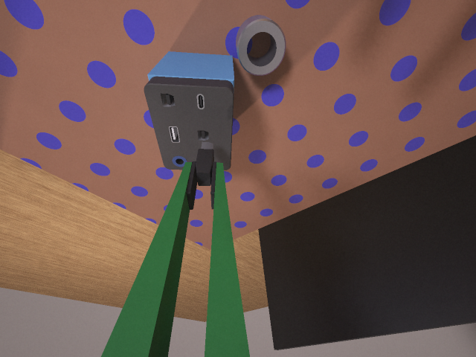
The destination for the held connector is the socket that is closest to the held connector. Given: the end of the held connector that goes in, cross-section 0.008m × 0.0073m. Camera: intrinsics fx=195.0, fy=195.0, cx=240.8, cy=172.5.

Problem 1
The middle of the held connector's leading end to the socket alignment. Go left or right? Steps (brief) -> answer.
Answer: Tip at (207, 146), socket at (203, 135)
Gap along the axis ≈ 12.1 mm
Pushed straight in, it lands at (208, 137)
Its miss has a component of 5.8 px right
Scale that way ≈ 1.37 px/mm
Offset = 5.8 / 1.37 = 4.2 mm
Answer: Left
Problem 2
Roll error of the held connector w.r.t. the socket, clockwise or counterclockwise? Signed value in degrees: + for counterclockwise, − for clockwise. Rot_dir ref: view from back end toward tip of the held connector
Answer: 0
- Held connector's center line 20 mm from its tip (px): (205, 165)
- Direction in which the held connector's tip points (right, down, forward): [-0.06, -0.69, 0.73]
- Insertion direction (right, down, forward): [-0.06, -0.69, 0.73]
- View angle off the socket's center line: 33°
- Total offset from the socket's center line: 4.2 mm
